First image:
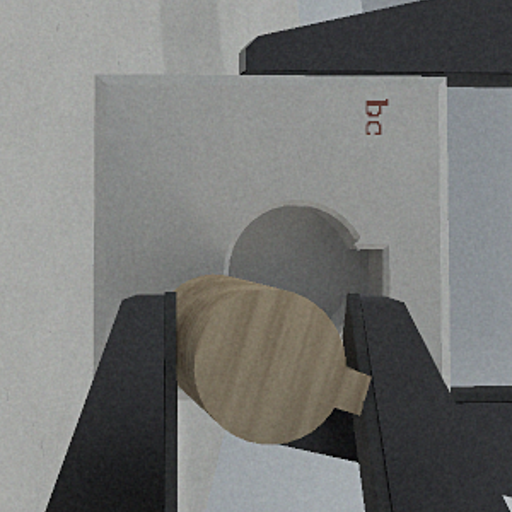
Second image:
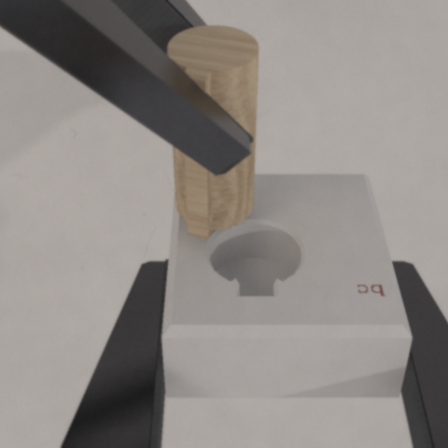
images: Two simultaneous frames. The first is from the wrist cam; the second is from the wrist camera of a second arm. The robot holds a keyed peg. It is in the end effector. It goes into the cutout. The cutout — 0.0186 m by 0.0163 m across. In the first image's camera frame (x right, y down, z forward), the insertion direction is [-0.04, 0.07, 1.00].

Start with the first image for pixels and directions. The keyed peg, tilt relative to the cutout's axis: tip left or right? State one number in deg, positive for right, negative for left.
-4

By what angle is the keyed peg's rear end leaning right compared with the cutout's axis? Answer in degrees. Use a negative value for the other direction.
4

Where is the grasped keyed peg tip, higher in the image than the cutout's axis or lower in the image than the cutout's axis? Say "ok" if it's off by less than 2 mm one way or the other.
lower

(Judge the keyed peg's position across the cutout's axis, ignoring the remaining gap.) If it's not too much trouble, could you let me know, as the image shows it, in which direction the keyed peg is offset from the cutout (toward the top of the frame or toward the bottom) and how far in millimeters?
Toward the bottom of the frame, 7 mm

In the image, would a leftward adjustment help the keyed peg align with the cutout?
No

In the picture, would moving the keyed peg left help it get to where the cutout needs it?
No

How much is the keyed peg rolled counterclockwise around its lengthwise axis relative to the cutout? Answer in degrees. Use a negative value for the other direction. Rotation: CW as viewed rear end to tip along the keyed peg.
-17

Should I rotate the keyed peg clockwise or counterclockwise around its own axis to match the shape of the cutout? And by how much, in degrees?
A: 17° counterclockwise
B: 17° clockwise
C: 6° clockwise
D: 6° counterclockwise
A
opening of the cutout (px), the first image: (297, 273)
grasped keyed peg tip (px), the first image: (214, 335)
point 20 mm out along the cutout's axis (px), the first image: (326, 281)
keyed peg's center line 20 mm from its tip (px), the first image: (245, 352)
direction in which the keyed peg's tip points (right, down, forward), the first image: [-0.10, 0.07, 0.99]
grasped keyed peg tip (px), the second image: (214, 202)
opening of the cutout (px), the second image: (255, 250)
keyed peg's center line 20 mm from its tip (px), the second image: (213, 113)
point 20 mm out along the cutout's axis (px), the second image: (258, 156)
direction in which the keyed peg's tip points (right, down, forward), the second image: [0.00, 0.77, 0.63]
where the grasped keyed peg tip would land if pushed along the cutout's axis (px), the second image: (214, 214)
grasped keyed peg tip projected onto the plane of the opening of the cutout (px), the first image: (212, 333)
